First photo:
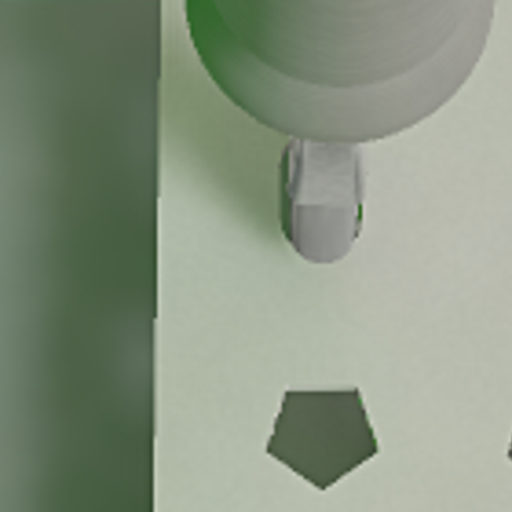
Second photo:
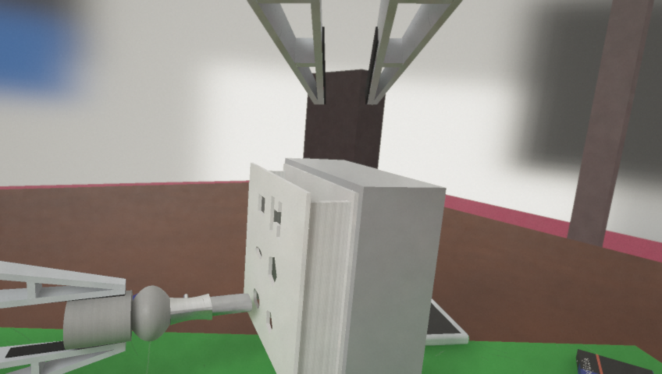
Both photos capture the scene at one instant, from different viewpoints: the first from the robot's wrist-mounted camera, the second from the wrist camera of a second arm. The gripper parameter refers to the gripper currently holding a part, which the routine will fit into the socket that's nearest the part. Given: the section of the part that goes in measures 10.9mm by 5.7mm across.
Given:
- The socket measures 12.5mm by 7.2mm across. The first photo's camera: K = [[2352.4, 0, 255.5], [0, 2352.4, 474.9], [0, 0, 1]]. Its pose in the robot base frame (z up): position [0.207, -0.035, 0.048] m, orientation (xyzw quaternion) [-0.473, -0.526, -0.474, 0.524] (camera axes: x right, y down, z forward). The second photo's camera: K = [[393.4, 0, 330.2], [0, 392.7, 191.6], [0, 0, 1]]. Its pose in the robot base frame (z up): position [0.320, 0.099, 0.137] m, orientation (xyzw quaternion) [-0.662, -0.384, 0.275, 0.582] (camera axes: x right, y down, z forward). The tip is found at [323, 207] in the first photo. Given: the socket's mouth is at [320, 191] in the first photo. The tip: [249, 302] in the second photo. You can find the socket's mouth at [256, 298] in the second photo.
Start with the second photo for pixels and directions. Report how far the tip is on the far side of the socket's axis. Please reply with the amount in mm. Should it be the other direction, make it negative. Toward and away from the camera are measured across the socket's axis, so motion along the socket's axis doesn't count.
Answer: -2.9

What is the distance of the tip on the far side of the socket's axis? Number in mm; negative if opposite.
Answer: -2.9

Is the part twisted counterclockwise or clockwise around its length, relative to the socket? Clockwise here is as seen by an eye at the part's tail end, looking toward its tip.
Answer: clockwise

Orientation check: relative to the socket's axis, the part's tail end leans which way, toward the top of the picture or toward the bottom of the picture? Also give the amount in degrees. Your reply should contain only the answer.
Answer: 0 degrees
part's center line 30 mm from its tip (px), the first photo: [334, 57]
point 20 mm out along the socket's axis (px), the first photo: [327, 96]
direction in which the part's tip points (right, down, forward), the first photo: [0.00, 0.27, 0.96]
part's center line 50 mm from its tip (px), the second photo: [126, 315]
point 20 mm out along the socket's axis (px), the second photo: [212, 303]
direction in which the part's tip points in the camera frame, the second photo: [0.91, 0.00, 0.42]
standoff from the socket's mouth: 3.9 mm
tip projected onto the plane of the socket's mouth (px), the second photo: [257, 301]
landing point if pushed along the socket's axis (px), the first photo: [322, 224]

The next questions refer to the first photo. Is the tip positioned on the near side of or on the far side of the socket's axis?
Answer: near side
